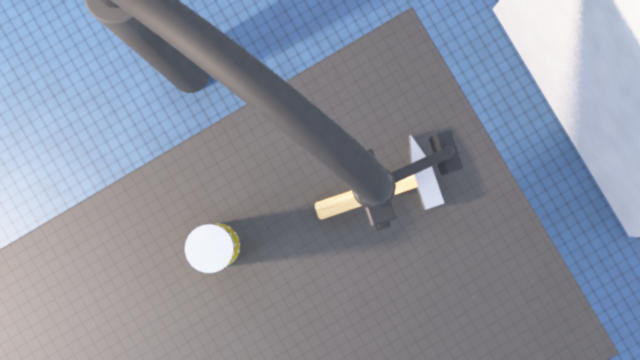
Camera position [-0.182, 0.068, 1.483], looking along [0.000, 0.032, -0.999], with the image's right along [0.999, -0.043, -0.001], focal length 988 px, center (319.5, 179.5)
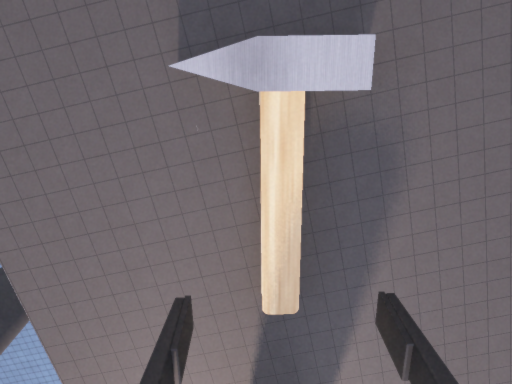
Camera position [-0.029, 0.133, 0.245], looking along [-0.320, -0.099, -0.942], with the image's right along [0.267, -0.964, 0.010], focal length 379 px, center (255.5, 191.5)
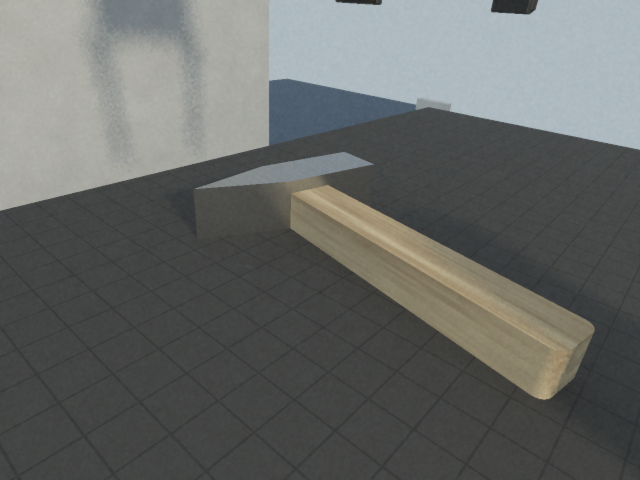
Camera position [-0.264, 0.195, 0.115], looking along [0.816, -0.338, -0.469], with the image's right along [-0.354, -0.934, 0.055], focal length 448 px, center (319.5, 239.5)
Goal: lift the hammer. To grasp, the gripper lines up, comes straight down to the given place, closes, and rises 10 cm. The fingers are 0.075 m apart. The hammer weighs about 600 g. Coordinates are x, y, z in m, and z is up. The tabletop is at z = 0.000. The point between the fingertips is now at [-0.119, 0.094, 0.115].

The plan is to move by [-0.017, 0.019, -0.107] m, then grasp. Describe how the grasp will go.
A finger hits the hammer on the way in.

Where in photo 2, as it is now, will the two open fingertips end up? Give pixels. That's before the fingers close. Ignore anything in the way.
[183, 226] and [293, 224]

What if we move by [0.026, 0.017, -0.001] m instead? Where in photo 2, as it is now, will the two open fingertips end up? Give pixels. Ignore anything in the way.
[163, 245] and [358, 241]

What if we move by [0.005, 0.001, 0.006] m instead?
[189, 309] and [383, 305]

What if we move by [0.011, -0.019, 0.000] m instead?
[243, 299] and [429, 295]

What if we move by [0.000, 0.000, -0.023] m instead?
[199, 280] and [361, 277]

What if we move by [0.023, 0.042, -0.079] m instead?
[149, 176] and [280, 174]
